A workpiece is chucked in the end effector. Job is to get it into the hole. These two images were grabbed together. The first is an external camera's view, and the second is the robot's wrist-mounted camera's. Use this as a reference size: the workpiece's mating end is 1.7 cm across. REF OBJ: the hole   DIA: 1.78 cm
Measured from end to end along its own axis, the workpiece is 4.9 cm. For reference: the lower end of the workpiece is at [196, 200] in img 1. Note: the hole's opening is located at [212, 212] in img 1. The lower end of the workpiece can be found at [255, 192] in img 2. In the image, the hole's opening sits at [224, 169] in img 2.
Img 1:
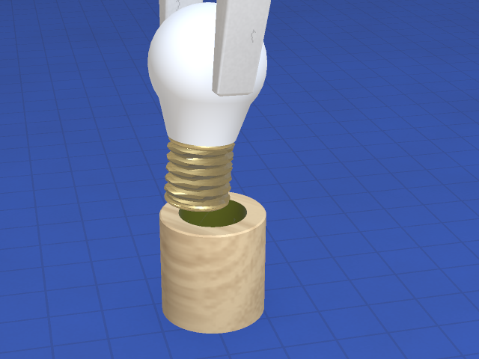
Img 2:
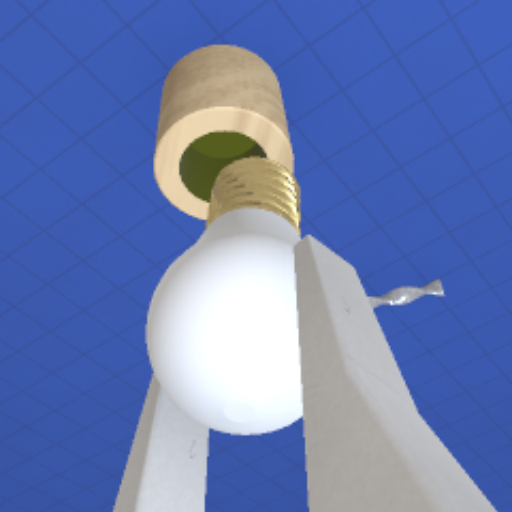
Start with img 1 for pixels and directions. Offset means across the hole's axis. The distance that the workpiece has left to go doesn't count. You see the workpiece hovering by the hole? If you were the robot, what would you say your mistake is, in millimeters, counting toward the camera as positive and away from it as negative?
+4.6 mm
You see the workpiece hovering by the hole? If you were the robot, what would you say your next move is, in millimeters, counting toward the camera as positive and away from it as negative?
-4.6 mm
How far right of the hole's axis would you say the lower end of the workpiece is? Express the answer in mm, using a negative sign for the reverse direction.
-4.1
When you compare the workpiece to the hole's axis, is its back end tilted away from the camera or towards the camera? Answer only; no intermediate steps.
away
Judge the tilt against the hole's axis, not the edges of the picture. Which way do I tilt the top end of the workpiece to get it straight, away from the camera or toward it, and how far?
Toward the camera, 4 degrees
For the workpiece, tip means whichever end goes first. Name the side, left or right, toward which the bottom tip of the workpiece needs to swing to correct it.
right
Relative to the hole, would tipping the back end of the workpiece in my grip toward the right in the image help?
No
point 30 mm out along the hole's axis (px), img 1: [212, 101]
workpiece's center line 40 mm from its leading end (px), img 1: [209, 43]
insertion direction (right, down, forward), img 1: [-0.01, 0.92, 0.39]
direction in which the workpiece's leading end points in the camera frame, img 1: [-0.09, 0.94, 0.32]
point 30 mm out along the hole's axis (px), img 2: [228, 277]
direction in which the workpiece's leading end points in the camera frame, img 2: [0.05, -0.55, 0.84]
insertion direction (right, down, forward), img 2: [-0.05, -0.59, 0.81]
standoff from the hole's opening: 5.4 mm
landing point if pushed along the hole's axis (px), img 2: [254, 175]
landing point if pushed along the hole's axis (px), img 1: [196, 219]
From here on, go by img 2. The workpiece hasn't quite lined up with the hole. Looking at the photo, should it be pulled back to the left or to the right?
It should be pulled back to the left.
